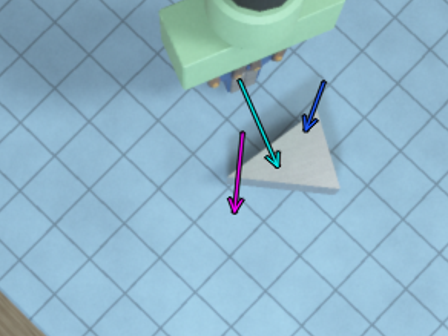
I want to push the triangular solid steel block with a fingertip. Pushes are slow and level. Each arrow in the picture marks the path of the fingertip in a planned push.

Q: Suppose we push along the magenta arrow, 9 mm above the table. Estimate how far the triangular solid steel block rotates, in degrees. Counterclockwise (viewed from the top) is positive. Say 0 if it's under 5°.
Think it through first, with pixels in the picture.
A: The push goes from (242, 133) to (234, 211).
In the picture, it goes mostly down.
The center of mass is at (293, 162).
The push's line passes left of the center of mass.
Pushing down, left of the center of mass, turns it counterclockwise.
Answer: 32
